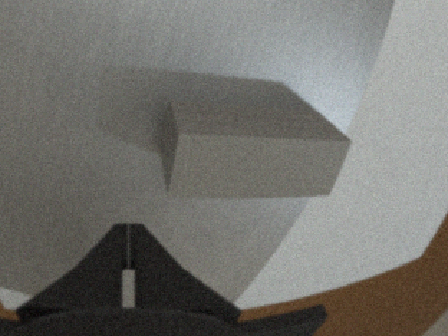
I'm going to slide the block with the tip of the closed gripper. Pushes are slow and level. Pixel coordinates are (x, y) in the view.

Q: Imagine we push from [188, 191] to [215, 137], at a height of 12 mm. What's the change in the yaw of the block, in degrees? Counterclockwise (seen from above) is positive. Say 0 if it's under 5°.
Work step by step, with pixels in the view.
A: In the view, it goes mostly up.
The center of mass is at [255, 150]. Projected to the push's height, it's at [249, 141].
The push's line passes left of the center of mass.
Pushing up, left of the center of mass, turns it clockwise.
Answer: -25
